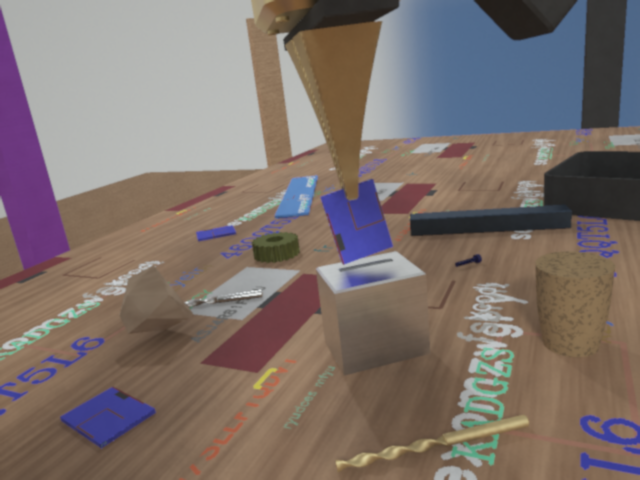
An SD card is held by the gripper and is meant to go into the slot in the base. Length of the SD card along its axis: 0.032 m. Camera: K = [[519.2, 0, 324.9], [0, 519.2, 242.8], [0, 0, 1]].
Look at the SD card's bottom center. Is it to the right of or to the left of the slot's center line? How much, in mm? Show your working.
Bottom at (367, 255), slot at (366, 264)
Gap along the axis ≈ 4.3 mm
Pushed straight in, it lands at (368, 264)
Its miss has a component of 2.1 px right
Scale that way ≈ 2.24 px/mm
Offset = 2.1 / 2.24 = 0.9 mm
So: 0.9 mm right
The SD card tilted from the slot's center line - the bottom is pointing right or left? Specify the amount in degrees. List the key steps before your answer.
Bottom at (367, 255)
20 mm back along its center line: (354, 213)
If it were straight, that would be at (363, 212)
The difference has a component of 9.2 px left
At about 2.31 px/mm, that's 9.2 / 2.31 = 4.0 mm
Its tail end leans asin(4.0 / 20) = 12° that way, so its bottom points right
So: 12 degrees right
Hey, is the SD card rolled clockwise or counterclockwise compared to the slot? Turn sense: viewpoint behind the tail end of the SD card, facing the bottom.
Clockwise
